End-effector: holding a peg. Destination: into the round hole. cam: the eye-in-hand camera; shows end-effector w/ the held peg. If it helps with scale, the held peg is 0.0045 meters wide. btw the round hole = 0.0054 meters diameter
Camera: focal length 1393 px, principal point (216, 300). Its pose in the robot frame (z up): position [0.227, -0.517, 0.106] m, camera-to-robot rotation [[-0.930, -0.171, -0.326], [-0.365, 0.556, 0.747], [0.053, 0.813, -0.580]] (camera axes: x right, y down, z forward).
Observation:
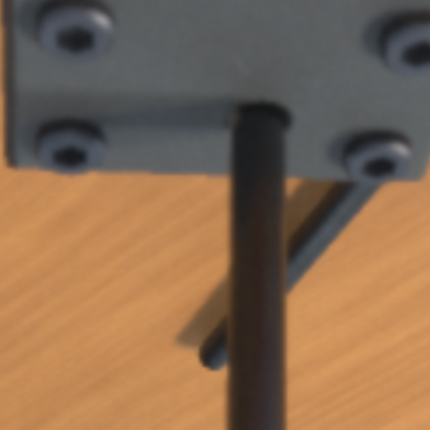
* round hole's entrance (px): (258, 122)
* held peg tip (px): (258, 116)
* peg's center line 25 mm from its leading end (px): (256, 406)
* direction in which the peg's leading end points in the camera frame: [0.02, -0.91, 0.42]
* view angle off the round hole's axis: 52°

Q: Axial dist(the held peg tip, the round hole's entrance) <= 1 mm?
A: yes
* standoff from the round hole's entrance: 0 mm
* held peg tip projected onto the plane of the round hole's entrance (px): (258, 114)

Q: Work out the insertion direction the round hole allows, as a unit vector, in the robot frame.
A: [0.02, -0.08, -1.00]

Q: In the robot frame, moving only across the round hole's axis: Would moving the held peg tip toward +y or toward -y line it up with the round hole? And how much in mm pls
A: +y, 1 mm

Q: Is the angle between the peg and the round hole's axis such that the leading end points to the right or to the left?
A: right

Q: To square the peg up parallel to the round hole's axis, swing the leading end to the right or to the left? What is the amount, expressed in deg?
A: left, 4°

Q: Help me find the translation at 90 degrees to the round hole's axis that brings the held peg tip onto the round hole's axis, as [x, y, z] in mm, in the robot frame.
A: [-0.5, 1.0, -0.1]

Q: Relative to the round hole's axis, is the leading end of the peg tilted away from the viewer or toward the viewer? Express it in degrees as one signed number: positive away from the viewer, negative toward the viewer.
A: -6

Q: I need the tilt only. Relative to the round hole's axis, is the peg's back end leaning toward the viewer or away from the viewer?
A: away
